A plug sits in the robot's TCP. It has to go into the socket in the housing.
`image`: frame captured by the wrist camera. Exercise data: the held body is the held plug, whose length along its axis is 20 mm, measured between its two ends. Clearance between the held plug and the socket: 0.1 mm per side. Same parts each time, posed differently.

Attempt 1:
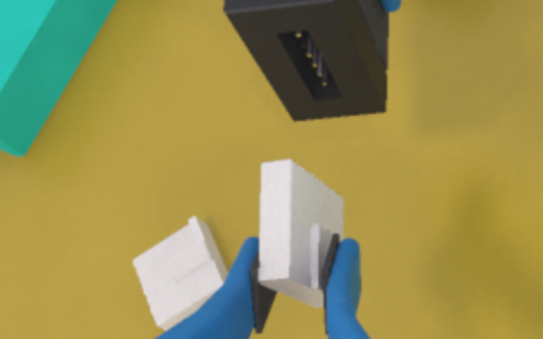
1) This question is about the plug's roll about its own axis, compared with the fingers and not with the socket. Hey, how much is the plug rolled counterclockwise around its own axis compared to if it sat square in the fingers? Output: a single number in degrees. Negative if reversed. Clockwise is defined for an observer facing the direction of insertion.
17.3
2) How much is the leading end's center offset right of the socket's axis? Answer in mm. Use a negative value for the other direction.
0.0
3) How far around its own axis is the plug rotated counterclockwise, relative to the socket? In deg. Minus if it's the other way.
7.0
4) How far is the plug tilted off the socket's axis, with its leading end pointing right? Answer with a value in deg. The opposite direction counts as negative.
-2.8
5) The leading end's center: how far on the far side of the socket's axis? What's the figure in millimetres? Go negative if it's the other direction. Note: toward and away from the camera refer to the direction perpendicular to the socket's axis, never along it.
0.0
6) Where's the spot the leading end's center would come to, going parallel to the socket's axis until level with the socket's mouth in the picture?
x=311, y=67
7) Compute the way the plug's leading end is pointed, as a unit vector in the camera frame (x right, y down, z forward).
[-0.03, -0.97, 0.22]

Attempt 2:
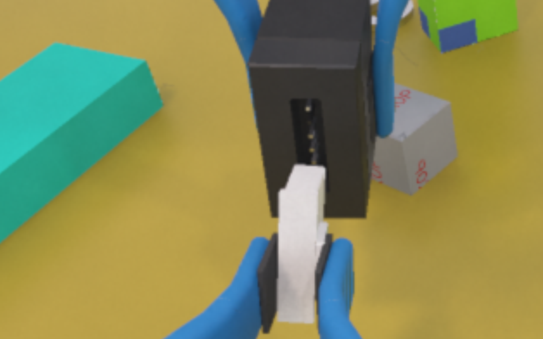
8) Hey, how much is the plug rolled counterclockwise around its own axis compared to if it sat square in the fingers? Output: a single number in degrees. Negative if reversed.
-4.1
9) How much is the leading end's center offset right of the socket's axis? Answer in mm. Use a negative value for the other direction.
2.2
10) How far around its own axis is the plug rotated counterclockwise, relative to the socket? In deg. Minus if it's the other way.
-4.6
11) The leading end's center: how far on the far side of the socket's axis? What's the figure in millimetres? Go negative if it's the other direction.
6.9
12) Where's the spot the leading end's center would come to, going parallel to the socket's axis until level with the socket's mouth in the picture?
x=316, y=179
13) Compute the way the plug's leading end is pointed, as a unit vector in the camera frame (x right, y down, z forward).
[-0.06, -0.39, 0.92]

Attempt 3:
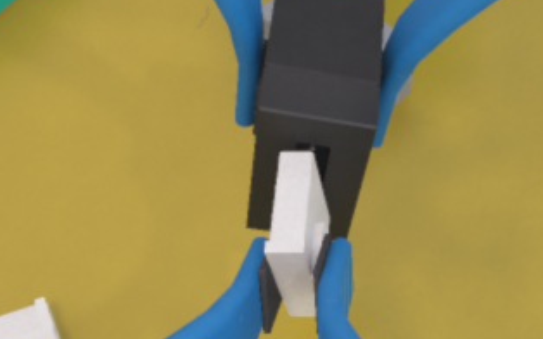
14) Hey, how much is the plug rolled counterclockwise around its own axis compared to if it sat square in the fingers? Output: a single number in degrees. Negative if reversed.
1.5
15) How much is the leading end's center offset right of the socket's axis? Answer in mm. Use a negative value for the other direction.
0.0
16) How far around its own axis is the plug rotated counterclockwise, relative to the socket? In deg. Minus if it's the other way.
14.9
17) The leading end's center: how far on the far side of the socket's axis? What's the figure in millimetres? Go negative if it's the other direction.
0.0
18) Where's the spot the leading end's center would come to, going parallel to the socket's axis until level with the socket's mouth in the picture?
x=306, y=182
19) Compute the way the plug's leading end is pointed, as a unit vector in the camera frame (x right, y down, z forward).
[0.01, -0.89, 0.47]

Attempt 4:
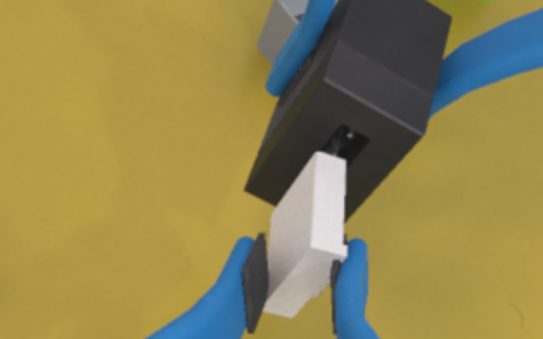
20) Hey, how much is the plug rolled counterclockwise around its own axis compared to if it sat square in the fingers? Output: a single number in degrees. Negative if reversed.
-29.9
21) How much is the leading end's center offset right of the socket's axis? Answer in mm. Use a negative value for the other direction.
-2.4
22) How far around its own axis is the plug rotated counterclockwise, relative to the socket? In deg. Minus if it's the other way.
1.7
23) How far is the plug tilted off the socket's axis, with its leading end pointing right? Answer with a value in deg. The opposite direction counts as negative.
-11.4
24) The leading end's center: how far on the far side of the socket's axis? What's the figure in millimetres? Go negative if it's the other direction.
3.2
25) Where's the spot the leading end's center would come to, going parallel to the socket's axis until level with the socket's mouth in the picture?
x=312, y=172
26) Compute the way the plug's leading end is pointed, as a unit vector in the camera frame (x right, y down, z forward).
[-0.04, -0.86, 0.51]

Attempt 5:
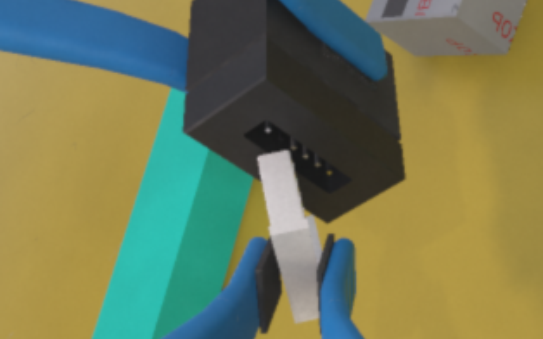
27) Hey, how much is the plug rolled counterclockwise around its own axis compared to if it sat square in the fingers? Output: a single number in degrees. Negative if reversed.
3.1
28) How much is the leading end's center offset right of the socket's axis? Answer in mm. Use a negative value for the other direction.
-2.8
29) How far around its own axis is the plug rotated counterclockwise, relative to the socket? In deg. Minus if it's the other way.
-35.1
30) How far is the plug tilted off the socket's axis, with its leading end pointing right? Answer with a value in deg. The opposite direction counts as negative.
-7.7
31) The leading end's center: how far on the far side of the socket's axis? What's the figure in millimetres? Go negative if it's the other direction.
8.0
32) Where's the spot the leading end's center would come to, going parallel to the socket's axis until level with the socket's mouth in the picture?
x=284, y=188
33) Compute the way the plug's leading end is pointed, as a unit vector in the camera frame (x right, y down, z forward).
[-0.27, -0.74, 0.62]
